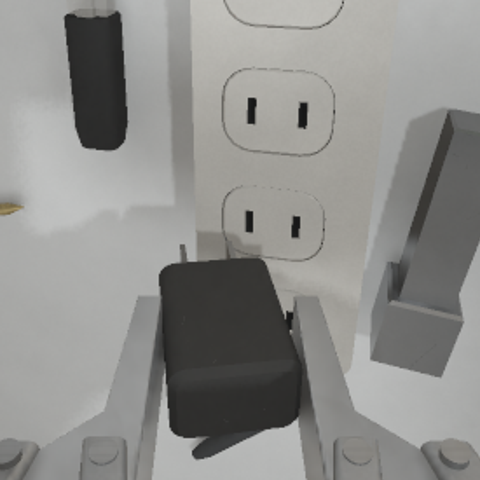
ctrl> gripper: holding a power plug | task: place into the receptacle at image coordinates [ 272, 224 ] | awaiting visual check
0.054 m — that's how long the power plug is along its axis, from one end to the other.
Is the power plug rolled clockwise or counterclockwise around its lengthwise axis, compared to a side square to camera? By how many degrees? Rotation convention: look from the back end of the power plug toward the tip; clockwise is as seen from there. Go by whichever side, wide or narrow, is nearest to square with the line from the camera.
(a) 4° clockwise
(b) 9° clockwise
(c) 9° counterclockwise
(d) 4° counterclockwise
b

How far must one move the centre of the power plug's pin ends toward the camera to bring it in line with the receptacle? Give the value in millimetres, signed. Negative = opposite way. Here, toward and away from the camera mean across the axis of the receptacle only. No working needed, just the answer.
12.2

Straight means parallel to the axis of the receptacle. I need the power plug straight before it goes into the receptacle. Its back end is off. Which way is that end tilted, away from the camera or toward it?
Toward the camera.

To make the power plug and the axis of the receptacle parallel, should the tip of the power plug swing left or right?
Right

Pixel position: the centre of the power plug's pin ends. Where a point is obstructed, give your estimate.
[205, 251]

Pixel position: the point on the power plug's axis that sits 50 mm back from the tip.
[234, 389]

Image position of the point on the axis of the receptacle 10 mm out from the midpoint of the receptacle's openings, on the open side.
[266, 244]

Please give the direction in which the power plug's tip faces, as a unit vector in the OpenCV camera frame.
[-0.14, -0.44, 0.89]

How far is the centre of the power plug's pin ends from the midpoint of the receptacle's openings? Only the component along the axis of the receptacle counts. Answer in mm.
5.5 mm

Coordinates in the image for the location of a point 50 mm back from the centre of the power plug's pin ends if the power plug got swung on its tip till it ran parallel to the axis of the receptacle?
[144, 388]

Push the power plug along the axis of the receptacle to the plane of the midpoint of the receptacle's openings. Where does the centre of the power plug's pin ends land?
[210, 240]
